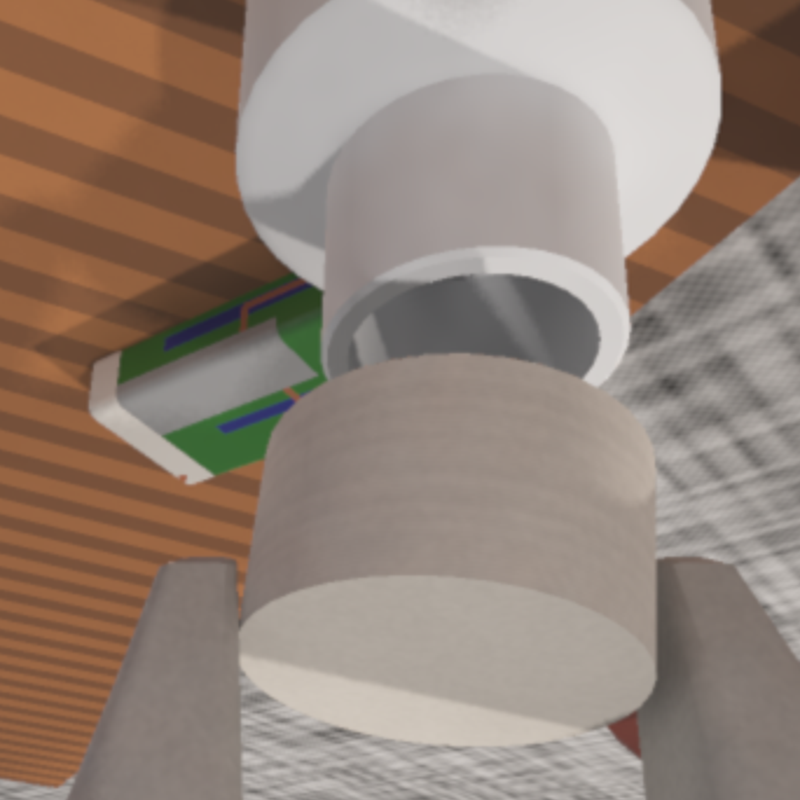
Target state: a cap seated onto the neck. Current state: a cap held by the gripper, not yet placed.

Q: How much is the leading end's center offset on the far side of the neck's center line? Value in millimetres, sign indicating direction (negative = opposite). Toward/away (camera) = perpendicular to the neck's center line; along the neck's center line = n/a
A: -1.1
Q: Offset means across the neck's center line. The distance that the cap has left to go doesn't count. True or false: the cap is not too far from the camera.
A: True
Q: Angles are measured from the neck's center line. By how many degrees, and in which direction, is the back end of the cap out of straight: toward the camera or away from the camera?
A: 3°, toward the camera
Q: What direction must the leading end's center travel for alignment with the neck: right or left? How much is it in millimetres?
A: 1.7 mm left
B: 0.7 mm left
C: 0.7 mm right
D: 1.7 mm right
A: D
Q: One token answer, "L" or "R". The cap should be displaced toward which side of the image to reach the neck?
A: R
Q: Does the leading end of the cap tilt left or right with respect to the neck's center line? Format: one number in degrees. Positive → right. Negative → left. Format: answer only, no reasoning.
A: 5
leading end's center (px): [452, 475]
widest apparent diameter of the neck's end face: 297 px
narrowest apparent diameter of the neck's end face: 177 px
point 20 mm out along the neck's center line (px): [475, 566]
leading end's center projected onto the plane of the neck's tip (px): [450, 351]
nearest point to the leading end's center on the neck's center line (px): [473, 480]
